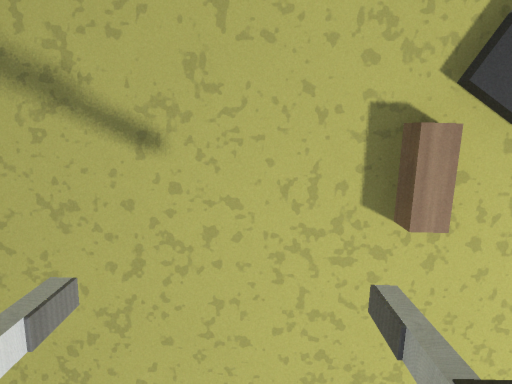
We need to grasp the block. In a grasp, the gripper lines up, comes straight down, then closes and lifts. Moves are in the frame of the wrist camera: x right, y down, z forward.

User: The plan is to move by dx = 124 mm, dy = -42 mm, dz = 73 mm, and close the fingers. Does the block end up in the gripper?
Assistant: Yes.

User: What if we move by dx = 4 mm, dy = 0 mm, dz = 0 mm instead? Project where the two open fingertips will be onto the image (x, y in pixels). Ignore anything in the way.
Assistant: [89, 291] and [379, 297]

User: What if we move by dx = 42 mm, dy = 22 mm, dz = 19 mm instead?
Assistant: [205, 330] and [456, 336]

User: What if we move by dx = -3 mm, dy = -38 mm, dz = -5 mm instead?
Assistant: [61, 182] and [365, 189]

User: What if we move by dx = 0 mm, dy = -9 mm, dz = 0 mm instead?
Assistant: [78, 266] and [368, 273]

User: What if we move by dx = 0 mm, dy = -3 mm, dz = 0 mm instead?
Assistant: [78, 281] and [368, 288]

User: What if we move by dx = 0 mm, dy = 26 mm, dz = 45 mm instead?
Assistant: [127, 317] and [337, 322]

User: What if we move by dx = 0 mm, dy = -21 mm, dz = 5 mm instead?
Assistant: [86, 229] and [364, 236]
